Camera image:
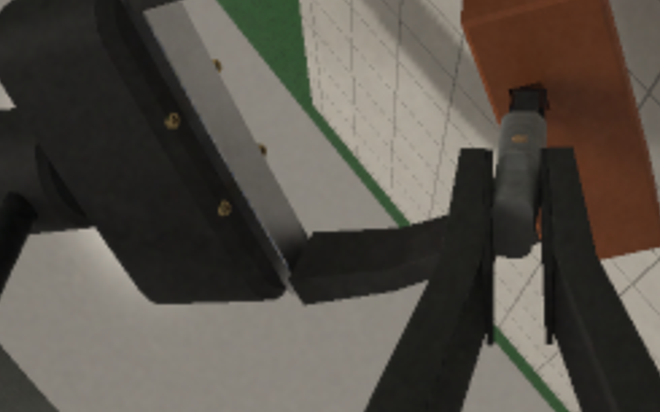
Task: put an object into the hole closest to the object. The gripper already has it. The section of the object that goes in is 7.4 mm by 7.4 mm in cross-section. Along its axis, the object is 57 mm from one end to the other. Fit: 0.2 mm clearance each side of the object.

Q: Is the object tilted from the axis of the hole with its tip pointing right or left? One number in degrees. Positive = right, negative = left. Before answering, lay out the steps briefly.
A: Tip at (529, 103)
50 mm back along its center line: (515, 208)
If it were straight, that would be at (532, 250)
The difference has a component of 16.5 px left
At about 5.66 px/mm, that's 16.5 / 5.66 = 2.9 mm
Its rear end leans asin(2.9 / 50) = 3° that way, so its tip points right
So: 3
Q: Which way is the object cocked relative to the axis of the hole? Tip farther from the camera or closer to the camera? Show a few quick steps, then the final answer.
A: If it were straight, the object would be seen about 32° from end-on
It's seen about 22° from end-on
Its rear end leans 32 - 22 = 10° closer to the camera, so its tip points farther from the camera
So: Farther
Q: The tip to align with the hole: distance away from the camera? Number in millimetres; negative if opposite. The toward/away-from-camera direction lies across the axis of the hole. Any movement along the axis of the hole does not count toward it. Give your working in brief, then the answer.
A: Tip at (529, 103), hole at (529, 99)
Gap along the axis ≈ 1.4 mm
Pushed straight in, it lands at (529, 99)
Its miss has a component of 0.1 px closer to the camera
Scale that way ≈ 3.78 px/mm
Offset = 0.1 / 3.78 = 0.0 mm
So: 0.0
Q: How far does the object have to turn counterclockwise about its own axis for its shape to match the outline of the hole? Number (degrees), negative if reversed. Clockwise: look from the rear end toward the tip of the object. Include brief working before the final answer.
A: Across its tip, its midline runs from (512, 102) to (546, 103)
Matched to the hole, that would run from (513, 107) to (545, 99)
So it's rolled about 16° clockwise
So: 16
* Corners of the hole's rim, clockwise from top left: (507, 89), (541, 81), (550, 109), (517, 117)
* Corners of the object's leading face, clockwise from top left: (512, 87), (546, 87), (546, 118), (513, 118)
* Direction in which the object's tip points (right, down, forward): [0.06, -0.48, 0.88]
